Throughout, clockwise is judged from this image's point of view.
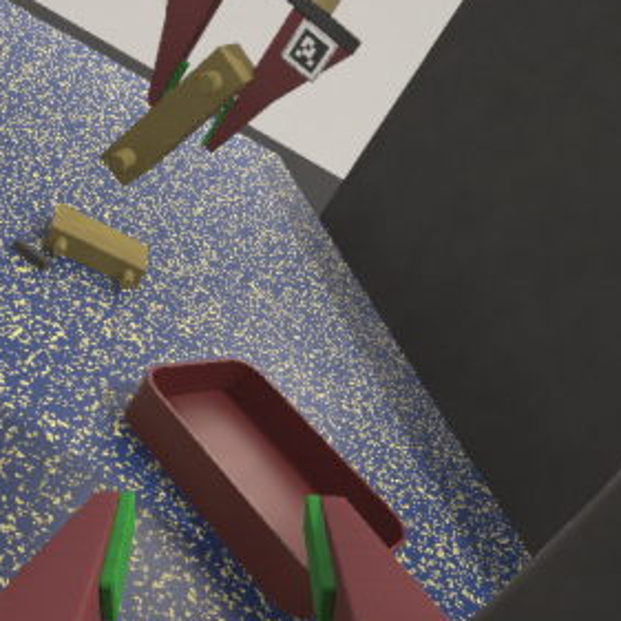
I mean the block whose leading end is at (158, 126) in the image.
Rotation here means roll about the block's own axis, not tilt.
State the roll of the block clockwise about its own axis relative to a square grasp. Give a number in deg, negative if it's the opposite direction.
+16.3
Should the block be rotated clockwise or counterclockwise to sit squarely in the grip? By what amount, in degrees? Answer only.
16.3° counterclockwise
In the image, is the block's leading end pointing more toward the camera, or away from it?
toward
